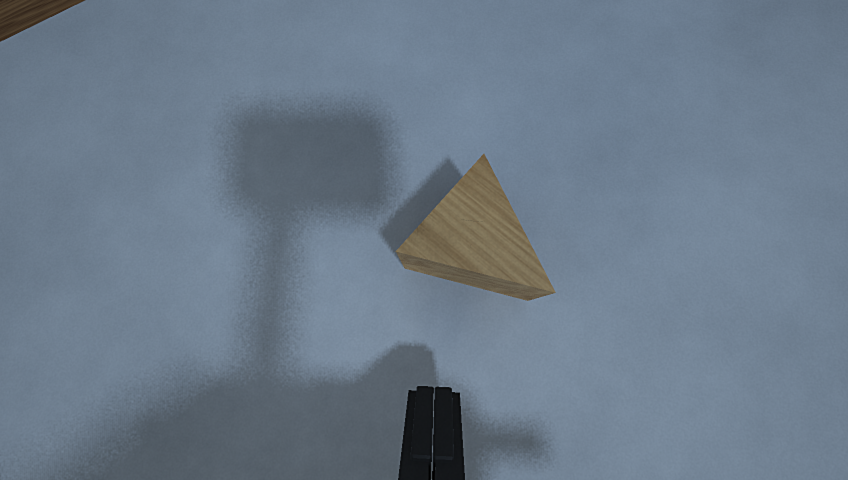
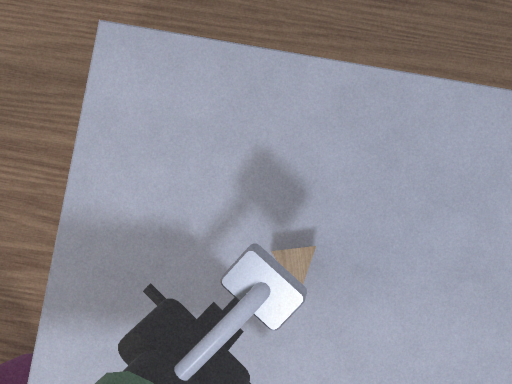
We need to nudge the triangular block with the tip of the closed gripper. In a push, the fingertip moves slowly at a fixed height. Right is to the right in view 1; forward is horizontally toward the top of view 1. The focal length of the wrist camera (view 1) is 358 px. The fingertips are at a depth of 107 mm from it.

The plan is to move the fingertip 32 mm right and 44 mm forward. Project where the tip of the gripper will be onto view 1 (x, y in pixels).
(529, 258)

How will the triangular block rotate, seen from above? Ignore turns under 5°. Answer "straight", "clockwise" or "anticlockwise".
anticlockwise

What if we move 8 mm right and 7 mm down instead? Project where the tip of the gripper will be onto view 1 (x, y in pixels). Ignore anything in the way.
(458, 400)
